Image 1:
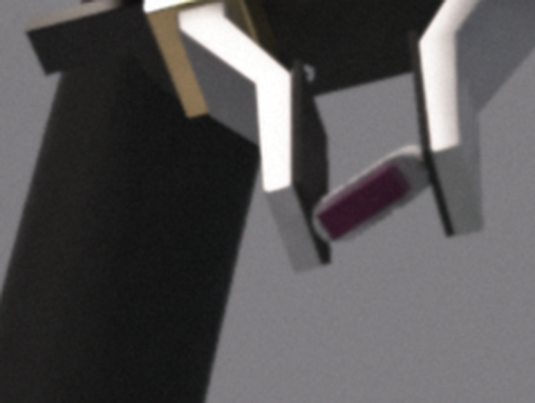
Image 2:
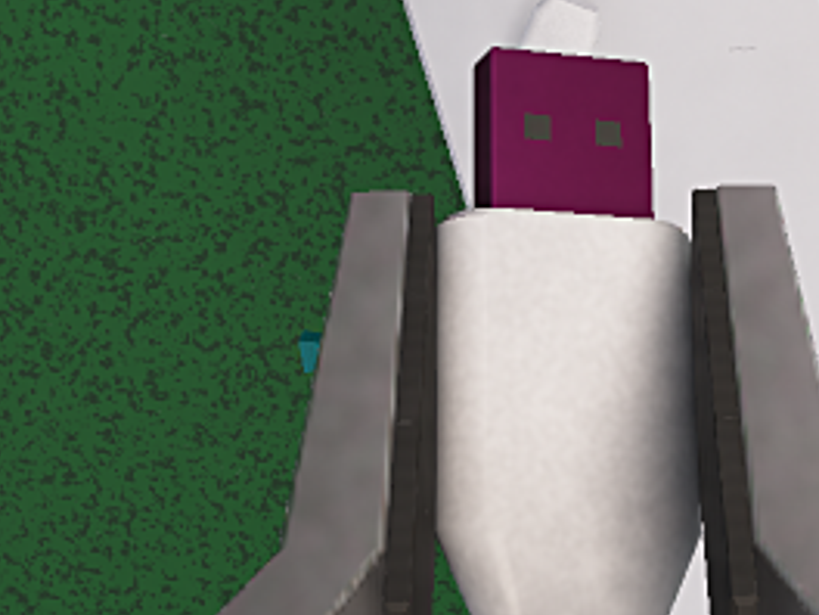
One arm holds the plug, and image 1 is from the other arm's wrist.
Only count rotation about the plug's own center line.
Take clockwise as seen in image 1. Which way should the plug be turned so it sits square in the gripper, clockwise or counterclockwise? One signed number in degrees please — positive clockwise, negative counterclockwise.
20
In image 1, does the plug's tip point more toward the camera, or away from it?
toward
